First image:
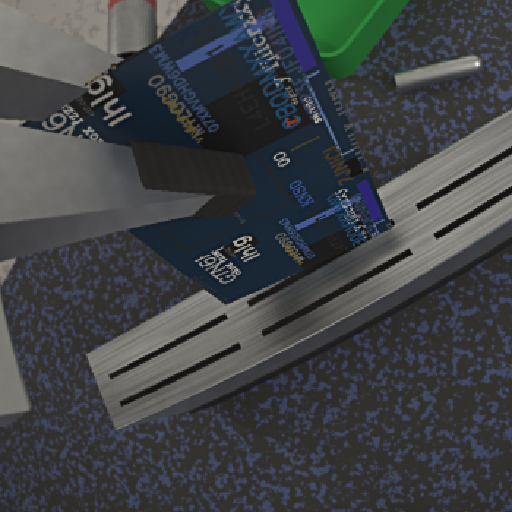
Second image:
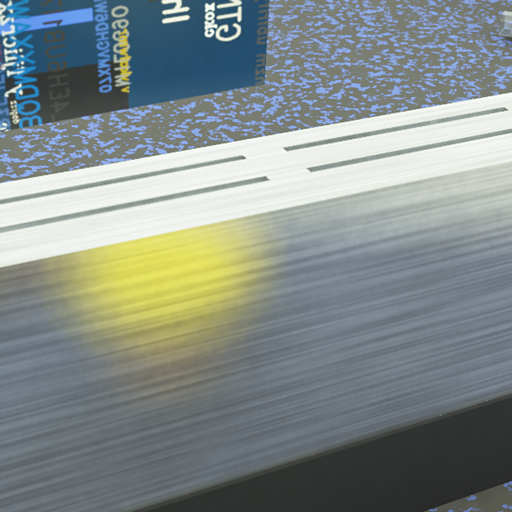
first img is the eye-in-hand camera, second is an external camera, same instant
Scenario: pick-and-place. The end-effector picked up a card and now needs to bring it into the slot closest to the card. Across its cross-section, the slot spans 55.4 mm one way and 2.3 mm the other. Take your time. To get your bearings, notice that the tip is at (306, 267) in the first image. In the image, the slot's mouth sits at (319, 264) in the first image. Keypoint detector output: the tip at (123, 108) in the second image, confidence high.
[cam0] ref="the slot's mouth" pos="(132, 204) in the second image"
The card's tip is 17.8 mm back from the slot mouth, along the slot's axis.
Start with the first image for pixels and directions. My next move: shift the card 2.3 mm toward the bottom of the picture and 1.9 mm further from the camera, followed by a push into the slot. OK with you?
Not yet. That move goes the wrong way. Tilt the card's tail end 14 deg toward the bottom of the picture and 11 deg nearer to the camera, pivoting on its tip. Twist it 3 deg anticlockwise, as seen from its tail end. Move the card 2.3 mm toward the top of the picture and 1.9 mm further from the camera. Then guide it straight in.
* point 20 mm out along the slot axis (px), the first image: (302, 256)
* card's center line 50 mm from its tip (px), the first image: (229, 173)
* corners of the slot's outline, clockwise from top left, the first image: (246, 301), (391, 218), (395, 224), (249, 307)
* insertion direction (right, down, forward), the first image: [0.23, 0.27, 0.93]
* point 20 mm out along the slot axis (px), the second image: (124, 103)
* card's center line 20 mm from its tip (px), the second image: (119, 16)
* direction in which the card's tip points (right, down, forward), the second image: [-0.14, 0.66, 0.74]
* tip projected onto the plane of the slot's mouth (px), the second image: (130, 197)
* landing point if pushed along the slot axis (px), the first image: (321, 273)

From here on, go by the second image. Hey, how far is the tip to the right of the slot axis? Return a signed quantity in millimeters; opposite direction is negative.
-0.3

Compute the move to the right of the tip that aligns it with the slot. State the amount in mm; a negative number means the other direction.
0.3
